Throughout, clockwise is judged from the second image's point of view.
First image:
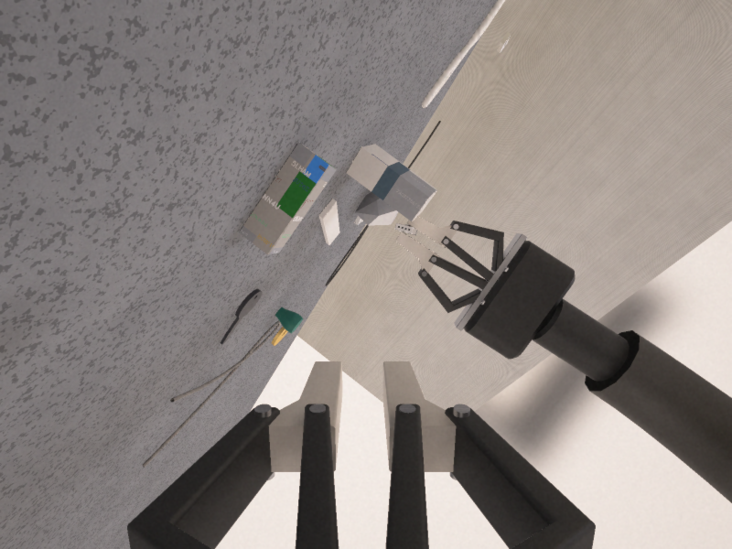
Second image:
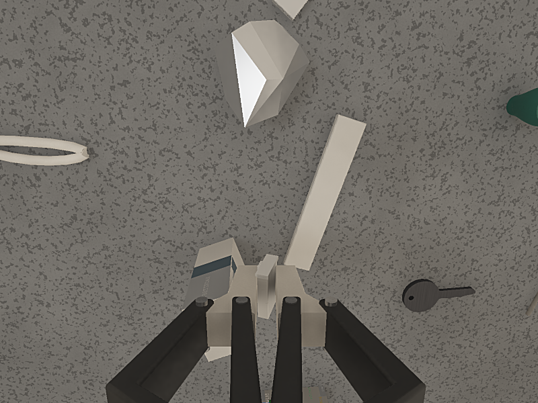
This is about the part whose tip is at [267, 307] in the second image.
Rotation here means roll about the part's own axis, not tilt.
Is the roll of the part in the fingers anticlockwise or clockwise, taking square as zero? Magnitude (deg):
18° clockwise
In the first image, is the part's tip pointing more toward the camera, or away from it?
Toward
